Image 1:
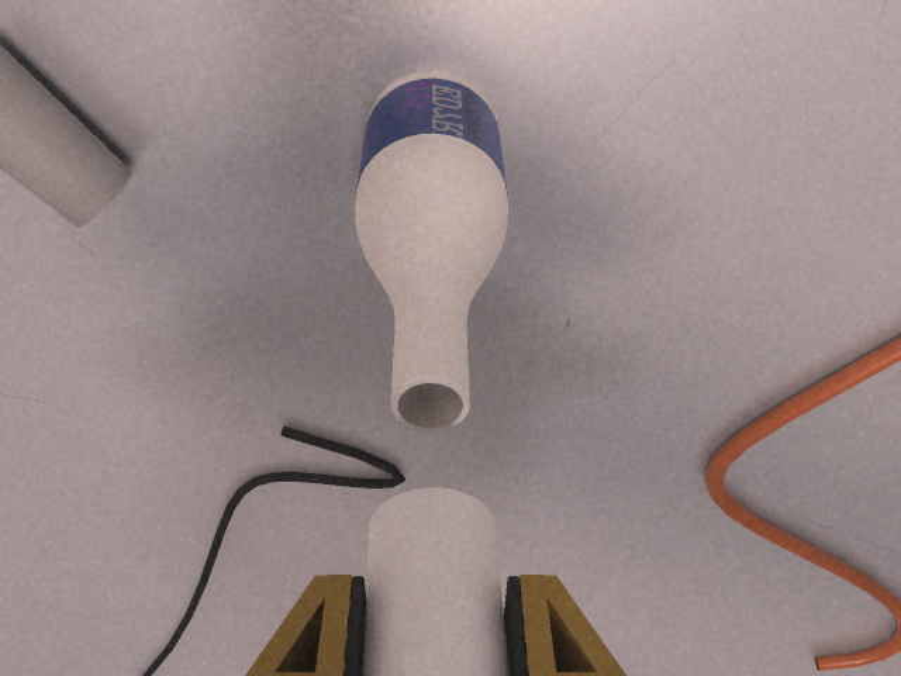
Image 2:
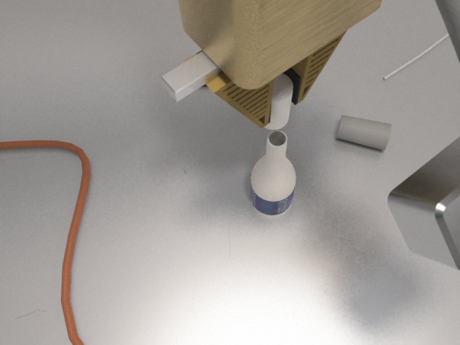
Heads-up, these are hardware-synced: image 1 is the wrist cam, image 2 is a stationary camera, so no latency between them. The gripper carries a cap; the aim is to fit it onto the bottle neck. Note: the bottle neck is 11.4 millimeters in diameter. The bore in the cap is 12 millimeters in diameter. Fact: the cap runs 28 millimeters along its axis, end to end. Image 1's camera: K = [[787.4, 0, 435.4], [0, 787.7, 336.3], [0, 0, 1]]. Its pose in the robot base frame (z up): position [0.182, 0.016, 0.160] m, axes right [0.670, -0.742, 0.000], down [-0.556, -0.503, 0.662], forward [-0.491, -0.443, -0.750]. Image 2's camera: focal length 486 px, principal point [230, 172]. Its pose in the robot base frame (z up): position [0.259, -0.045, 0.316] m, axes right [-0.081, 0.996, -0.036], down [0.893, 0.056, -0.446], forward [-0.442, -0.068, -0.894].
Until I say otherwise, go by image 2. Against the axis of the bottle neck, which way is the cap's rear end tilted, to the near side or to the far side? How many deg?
Near side, 2°
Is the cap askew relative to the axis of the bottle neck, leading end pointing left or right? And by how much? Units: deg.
0°
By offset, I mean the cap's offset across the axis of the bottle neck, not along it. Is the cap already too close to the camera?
No
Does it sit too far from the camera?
Yes.
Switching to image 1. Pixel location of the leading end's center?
[432, 526]
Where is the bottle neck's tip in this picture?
[430, 406]
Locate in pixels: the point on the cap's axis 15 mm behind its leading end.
[434, 633]
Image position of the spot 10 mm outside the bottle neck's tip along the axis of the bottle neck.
[429, 461]
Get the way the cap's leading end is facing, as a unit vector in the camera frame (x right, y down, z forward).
[-0.03, -0.63, 0.77]
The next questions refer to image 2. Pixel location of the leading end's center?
[273, 116]
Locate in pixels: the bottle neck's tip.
[277, 138]
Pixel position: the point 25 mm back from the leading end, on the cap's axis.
[275, 89]
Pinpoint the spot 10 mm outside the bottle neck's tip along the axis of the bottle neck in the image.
[278, 129]
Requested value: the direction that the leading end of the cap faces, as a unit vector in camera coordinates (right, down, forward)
[0.04, 0.41, 0.91]
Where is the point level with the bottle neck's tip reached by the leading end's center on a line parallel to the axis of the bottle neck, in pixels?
[271, 133]
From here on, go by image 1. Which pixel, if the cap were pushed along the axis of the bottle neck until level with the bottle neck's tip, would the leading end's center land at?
[432, 426]
